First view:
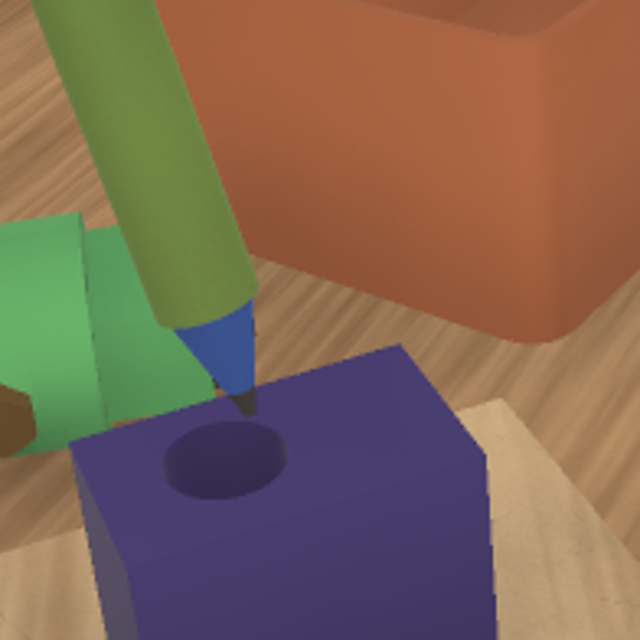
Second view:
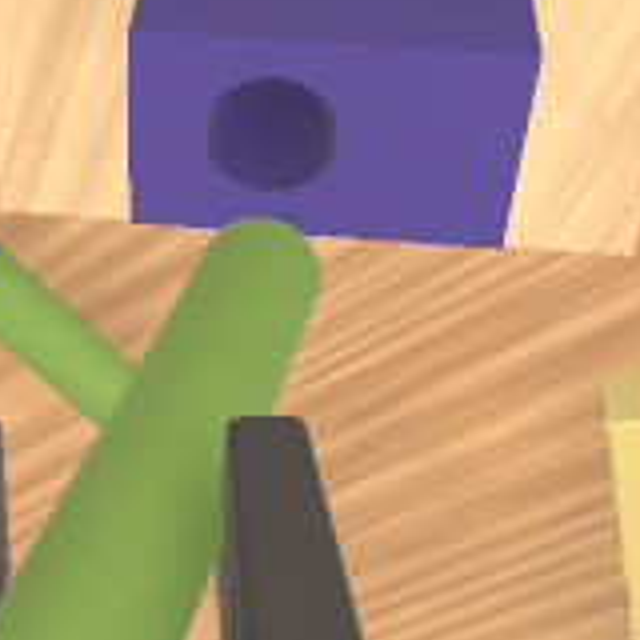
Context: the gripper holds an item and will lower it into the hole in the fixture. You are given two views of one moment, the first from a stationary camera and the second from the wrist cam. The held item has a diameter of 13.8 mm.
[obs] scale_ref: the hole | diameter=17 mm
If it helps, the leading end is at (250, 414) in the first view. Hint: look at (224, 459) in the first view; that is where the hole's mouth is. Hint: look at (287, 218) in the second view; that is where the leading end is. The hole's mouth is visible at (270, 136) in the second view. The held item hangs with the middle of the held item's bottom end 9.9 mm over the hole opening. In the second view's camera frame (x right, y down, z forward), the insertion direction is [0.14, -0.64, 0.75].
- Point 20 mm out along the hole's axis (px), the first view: (206, 334)
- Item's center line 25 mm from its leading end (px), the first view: (184, 242)
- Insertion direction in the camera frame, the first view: [0.10, 0.87, 0.49]
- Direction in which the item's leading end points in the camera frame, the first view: [0.32, 0.89, 0.32]
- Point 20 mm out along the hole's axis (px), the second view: (261, 231)
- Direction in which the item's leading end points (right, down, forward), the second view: [0.29, -0.43, 0.86]
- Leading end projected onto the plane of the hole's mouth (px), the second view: (291, 173)
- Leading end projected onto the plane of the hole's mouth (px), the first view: (259, 475)
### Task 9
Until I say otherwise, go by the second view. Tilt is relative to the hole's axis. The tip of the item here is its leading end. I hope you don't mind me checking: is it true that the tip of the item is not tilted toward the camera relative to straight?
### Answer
Yes
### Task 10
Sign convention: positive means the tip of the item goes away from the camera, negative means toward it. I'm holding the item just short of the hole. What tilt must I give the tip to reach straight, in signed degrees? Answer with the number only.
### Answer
-14
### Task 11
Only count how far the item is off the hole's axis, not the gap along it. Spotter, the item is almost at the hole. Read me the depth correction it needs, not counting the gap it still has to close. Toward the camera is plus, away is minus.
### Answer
+5.4 mm
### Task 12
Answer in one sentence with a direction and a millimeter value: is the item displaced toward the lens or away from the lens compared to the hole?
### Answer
It is displaced 5.4 mm away from the lens.
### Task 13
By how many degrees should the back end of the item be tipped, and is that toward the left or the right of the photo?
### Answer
9°, toward the right.
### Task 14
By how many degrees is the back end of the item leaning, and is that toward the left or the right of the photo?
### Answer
9°, toward the left.
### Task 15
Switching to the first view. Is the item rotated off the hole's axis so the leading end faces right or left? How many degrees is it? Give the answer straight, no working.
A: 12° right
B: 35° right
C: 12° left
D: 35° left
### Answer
A
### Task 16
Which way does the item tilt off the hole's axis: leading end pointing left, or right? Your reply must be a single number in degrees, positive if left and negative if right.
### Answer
-12
